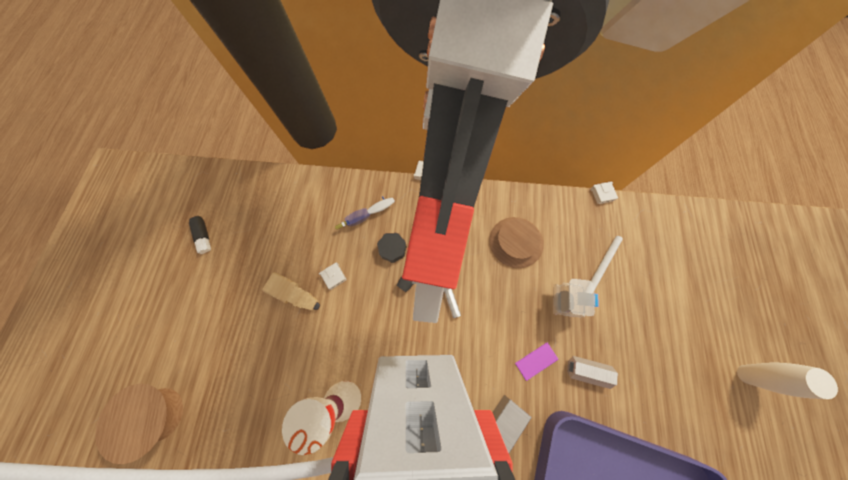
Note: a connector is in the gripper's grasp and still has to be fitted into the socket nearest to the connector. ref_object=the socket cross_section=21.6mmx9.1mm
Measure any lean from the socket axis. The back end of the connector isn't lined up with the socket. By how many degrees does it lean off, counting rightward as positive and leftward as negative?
+5°
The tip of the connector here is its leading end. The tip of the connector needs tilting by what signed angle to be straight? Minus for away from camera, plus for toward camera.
+33°
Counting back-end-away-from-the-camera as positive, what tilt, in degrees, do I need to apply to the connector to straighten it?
33 degrees
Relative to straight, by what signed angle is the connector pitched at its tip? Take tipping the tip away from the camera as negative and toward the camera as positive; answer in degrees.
-33°
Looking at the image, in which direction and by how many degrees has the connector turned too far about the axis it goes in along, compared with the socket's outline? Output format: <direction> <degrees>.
clockwise 5
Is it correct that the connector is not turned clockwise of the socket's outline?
No
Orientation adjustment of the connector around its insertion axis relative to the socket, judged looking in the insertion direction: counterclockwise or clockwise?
counterclockwise
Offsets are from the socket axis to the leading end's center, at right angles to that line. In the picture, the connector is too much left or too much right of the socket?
Too much right
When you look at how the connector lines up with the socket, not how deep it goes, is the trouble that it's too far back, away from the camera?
No
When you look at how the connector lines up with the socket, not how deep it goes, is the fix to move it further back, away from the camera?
Yes
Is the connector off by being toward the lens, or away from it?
Toward the lens, 3.7 mm.
